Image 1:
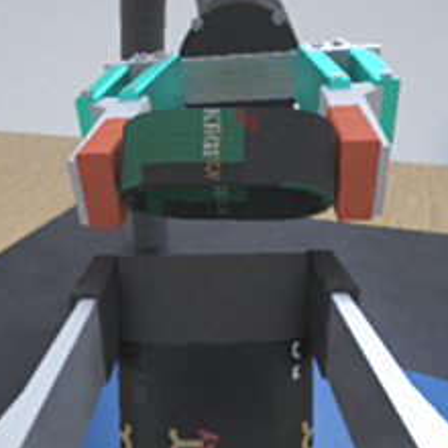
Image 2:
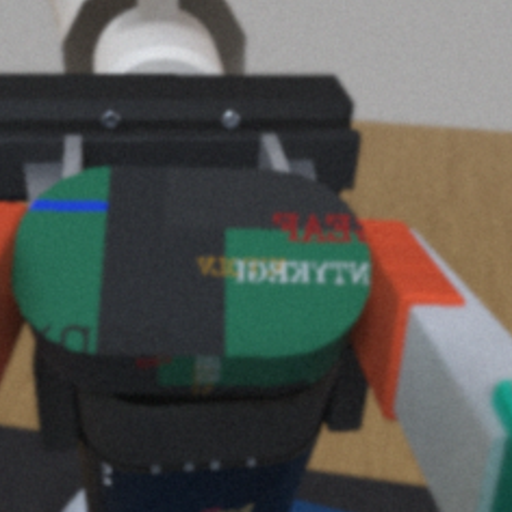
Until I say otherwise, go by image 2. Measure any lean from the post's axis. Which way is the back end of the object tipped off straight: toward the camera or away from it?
The back end is tipped toward the camera.
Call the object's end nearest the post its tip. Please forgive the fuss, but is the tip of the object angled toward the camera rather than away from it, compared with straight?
No
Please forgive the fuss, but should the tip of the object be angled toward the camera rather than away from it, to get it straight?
Yes
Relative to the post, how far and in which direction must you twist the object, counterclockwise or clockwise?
Twist it 5° counterclockwise.
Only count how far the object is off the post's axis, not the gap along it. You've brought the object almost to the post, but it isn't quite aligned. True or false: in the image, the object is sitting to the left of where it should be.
True
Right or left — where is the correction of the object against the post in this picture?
Right
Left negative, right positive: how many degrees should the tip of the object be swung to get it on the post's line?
-2°
